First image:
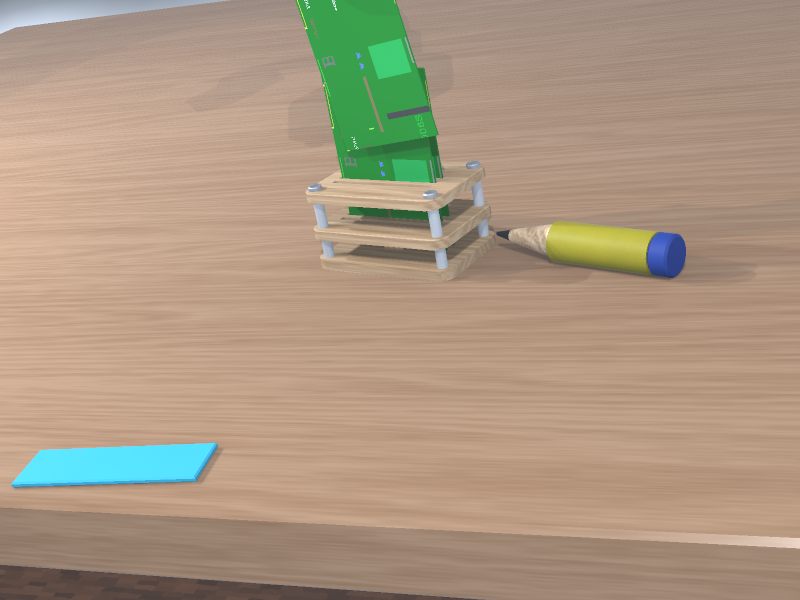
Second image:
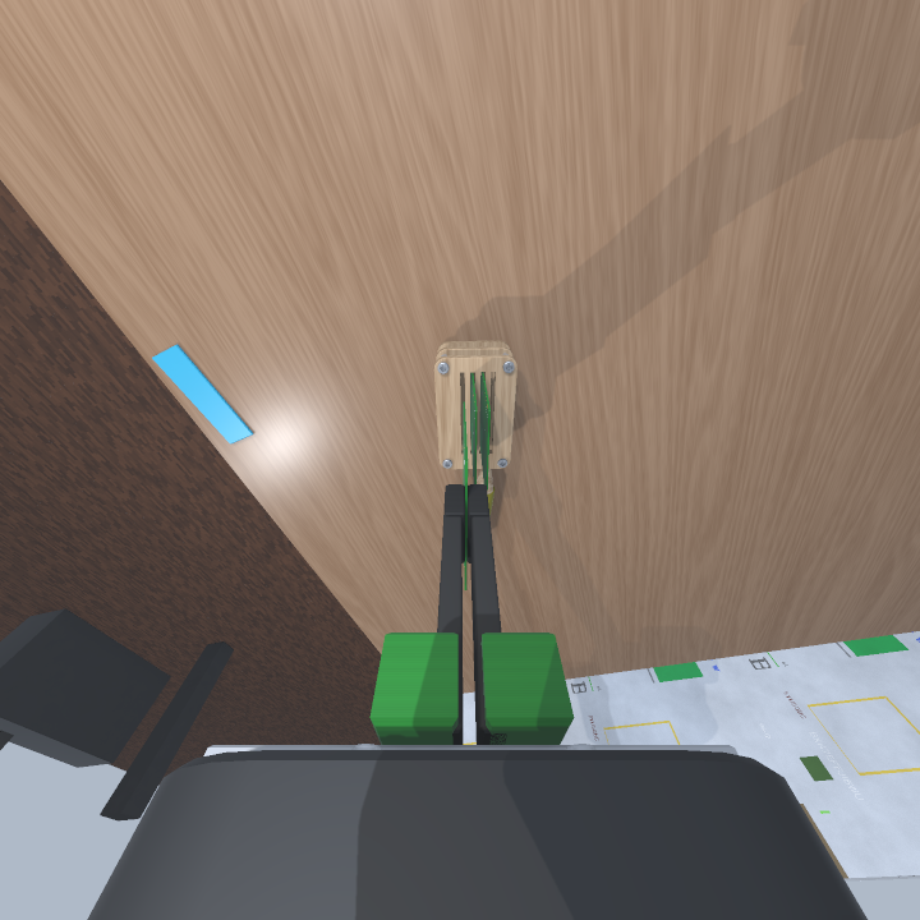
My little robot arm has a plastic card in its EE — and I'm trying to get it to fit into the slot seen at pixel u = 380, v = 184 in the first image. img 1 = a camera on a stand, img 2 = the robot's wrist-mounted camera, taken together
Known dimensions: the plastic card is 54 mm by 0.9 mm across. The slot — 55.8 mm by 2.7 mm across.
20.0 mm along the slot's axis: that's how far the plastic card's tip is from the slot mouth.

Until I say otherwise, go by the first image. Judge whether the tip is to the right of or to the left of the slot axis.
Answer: right

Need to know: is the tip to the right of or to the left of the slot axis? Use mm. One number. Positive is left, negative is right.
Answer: -9

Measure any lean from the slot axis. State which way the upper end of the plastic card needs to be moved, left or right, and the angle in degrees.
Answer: Right, 8 degrees

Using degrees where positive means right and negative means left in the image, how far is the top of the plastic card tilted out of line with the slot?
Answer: -8°

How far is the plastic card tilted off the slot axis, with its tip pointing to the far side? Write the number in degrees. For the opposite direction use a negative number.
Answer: -6

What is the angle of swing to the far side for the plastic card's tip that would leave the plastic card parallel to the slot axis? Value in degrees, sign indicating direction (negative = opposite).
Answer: 6

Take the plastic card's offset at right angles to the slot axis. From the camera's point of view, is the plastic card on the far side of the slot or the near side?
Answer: The near side

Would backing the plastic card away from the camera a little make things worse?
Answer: No
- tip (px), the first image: (391, 143)
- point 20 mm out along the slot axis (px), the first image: (372, 143)
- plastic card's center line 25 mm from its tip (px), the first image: (374, 91)
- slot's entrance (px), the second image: (462, 416)
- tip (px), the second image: (464, 446)
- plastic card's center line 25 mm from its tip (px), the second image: (464, 463)
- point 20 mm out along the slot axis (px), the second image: (463, 431)
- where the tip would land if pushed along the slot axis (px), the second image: (463, 431)
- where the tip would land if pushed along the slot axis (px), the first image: (399, 184)
